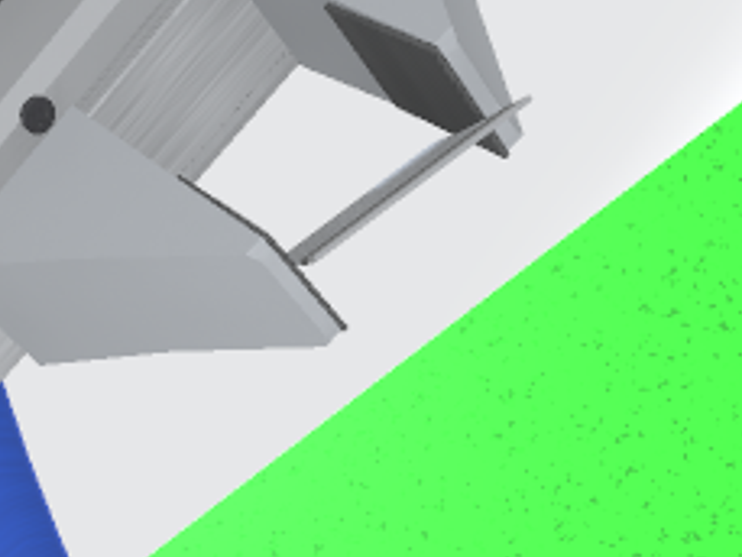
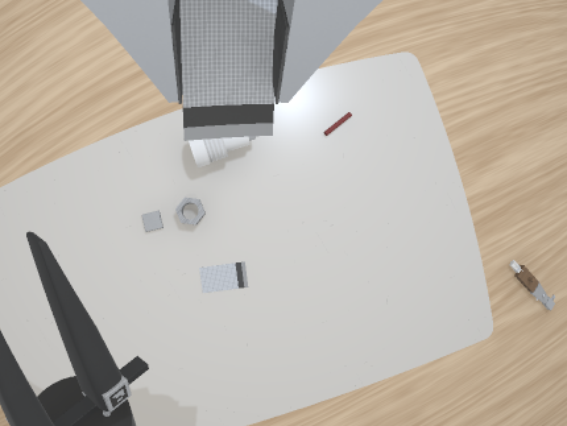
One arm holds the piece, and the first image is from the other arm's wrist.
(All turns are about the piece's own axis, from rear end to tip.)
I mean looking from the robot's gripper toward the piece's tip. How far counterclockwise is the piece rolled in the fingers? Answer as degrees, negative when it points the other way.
12
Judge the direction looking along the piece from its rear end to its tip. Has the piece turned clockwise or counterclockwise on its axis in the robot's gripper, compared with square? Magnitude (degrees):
12° counterclockwise
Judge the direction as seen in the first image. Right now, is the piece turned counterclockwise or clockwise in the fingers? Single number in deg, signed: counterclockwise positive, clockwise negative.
-12
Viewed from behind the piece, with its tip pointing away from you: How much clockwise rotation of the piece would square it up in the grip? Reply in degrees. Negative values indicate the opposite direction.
12
